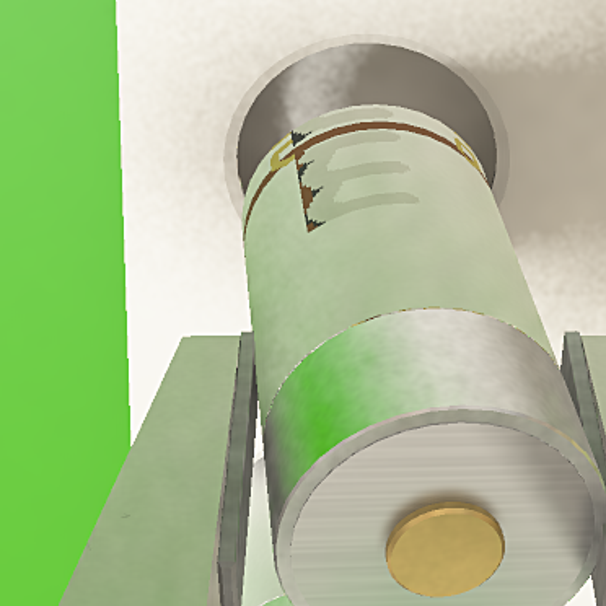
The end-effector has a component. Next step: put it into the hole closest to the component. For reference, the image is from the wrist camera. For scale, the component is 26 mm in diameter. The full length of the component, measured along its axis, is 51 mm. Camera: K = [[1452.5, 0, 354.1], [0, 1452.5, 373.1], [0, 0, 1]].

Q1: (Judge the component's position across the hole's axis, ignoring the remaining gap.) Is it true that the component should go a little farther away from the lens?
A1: No
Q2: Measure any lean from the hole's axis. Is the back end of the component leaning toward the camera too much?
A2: Yes
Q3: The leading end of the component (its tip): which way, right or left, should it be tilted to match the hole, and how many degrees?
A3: Right, 6°
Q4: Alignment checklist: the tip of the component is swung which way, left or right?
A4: left
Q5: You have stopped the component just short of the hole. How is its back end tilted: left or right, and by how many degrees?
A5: Right, 6°
